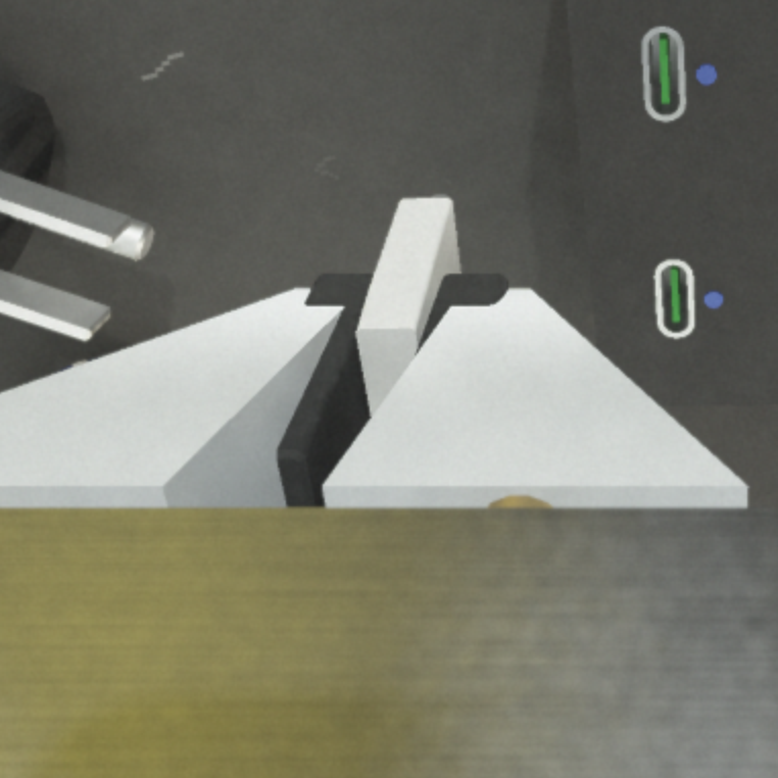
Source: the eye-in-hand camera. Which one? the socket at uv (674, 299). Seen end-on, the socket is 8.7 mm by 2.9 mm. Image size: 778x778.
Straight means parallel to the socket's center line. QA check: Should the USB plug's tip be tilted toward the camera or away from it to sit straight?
The tip should be tilted 2° away from the camera.
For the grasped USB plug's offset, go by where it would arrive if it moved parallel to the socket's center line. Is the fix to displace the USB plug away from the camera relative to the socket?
Yes
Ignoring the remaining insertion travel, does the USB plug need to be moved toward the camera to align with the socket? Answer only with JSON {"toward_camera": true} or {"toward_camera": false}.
{"toward_camera": false}
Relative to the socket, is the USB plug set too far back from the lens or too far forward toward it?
Too far forward toward the lens, 4.3 mm.
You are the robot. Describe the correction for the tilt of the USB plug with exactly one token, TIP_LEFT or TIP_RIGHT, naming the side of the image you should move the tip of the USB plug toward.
TIP_RIGHT
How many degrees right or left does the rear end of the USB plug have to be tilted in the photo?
2° left.
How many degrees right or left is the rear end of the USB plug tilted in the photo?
2° right.
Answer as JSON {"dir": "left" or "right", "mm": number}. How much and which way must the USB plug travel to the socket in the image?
{"dir": "right", "mm": 25.6}
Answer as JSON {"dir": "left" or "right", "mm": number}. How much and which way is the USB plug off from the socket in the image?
{"dir": "left", "mm": 25.6}
